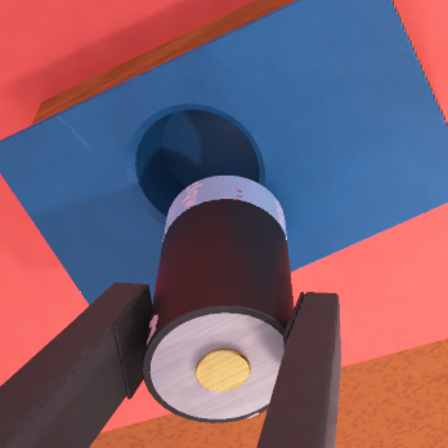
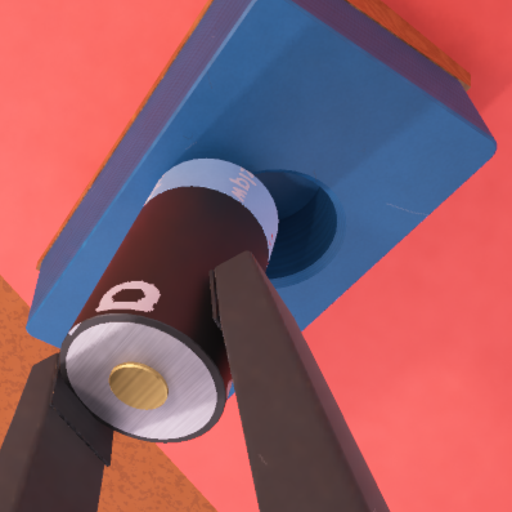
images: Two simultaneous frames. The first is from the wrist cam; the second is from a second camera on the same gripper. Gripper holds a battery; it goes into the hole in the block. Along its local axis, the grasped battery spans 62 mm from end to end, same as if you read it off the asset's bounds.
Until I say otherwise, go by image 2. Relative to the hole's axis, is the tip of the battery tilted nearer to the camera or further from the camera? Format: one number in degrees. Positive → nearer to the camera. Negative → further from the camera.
-6
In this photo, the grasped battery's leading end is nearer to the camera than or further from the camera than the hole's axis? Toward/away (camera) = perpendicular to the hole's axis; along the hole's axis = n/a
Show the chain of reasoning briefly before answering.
Image 2: tip at (212, 217), hole at (269, 233)
Image 1: tip at (227, 225), hole at (196, 171)
Let g be the gap along the axis, d the offset away from image 2's camera, and s the offset to the right in image 2
s ≈ -14.1 mm
In image 2 it looks -6.0 mm out along the axis: 0.61 g + 0.79 d + 0.05 s = -6.0
In image 1 it looks 6.0 mm out along the axis: 0.36 g - 0.88 d + 0.31 s = 6.0
Solving: g = 4.3 mm, d = -10.0 mm
=> Nearer
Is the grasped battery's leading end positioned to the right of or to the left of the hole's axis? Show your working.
Tip at (212, 217), hole at (269, 233)
Gap along the axis ≈ 4.2 mm
Pushed straight in, it lands at (212, 207)
Its miss has a component of 54.9 px to the left
Scale that way ≈ 3.89 px/mm
Offset = 54.9 / 3.89 = 14.1 mm
=> Left
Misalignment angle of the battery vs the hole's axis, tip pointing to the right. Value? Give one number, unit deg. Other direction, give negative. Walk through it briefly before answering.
Tip at (212, 217)
50 mm back along its center line: (156, 346)
If it were straight, that would be at (218, 365)
The difference has a component of 59.2 px to the left
At about 4.99 px/mm, that's 59.2 / 4.99 = 11.9 mm
Its back end leans asin(11.9 / 50) = 14° that way, so its tip points to the right
=> +14
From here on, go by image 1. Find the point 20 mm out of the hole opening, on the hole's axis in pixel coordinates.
(176, 192)
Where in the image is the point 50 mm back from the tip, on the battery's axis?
(224, 336)
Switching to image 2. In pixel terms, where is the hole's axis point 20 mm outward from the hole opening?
(276, 283)
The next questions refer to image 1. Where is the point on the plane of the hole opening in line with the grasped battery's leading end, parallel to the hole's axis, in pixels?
(230, 221)
